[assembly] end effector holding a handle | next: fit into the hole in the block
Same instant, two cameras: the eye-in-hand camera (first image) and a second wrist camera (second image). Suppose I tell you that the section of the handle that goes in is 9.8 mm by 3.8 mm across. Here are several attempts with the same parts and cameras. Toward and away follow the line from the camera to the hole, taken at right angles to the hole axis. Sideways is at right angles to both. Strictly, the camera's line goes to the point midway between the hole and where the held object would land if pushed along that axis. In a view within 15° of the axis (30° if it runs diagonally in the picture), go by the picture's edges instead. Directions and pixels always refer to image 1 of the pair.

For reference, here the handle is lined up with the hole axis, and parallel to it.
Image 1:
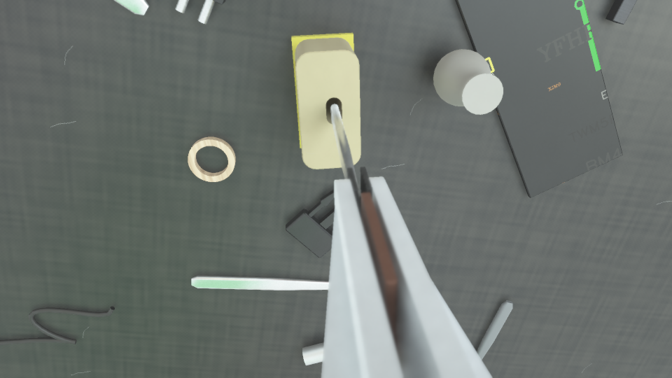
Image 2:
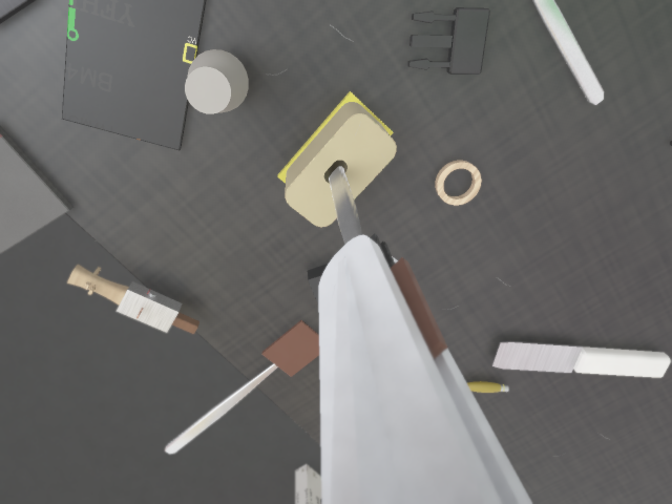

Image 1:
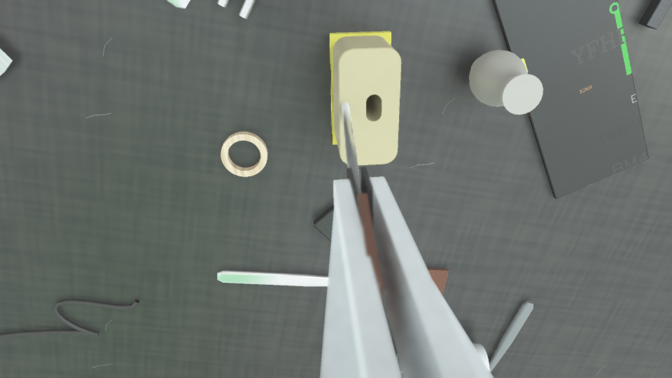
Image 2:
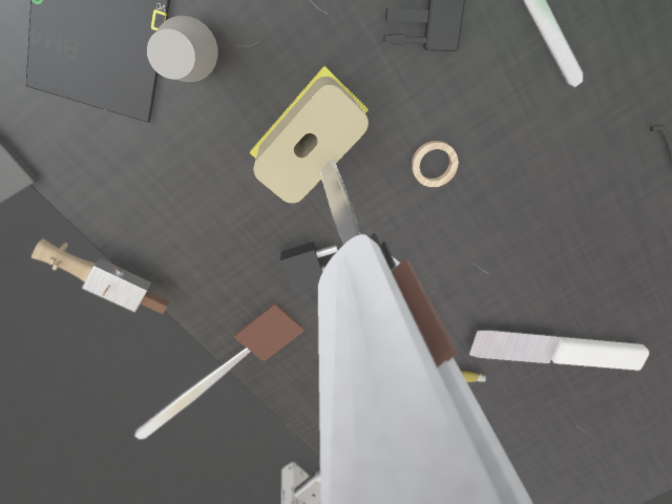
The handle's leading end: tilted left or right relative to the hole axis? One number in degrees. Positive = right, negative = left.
3
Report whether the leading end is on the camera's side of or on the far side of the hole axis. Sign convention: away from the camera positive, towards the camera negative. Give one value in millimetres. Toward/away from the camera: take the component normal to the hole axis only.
-6
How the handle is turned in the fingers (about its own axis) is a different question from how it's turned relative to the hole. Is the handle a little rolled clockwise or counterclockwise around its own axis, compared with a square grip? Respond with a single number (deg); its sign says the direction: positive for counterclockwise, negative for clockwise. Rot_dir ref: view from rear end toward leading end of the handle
0
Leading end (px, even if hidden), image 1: (345, 109)
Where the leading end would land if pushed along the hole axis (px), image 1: (344, 108)
